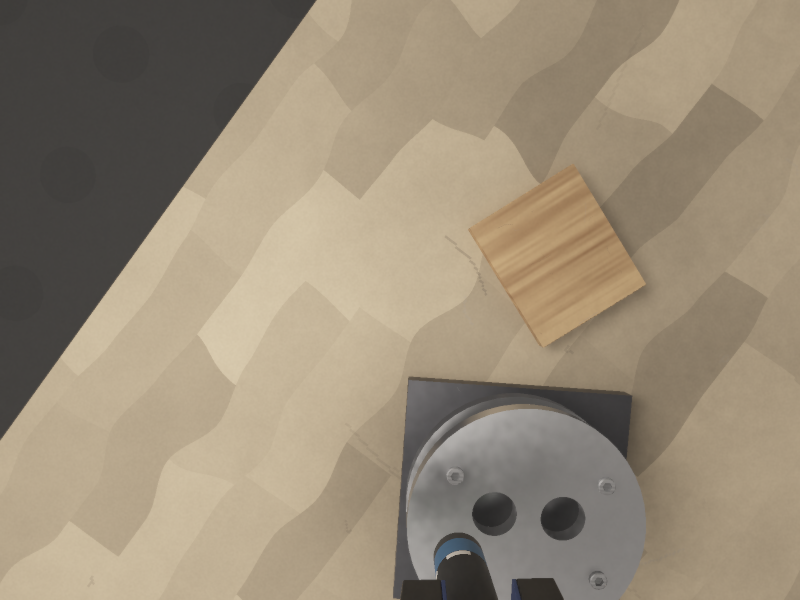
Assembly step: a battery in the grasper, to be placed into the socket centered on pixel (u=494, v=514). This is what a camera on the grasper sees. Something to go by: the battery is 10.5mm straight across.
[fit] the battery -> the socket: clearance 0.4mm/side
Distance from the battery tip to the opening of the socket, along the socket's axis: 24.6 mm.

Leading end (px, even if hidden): [458, 556]
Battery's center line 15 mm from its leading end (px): [466, 590]
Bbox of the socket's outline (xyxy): [472, 492, 516, 535]
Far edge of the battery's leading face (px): [465, 578]
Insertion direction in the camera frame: [0.00, -0.05, 1.00]
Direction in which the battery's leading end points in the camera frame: [0.00, -0.03, 1.00]
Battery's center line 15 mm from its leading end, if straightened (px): [465, 592]
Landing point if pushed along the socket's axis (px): [448, 511]
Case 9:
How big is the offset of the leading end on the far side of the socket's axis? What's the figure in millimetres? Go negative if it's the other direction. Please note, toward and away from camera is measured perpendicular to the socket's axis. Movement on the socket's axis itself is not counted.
-4.0
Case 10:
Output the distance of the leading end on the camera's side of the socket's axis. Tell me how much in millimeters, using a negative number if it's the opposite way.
4.0
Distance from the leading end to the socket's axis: 11.5 mm
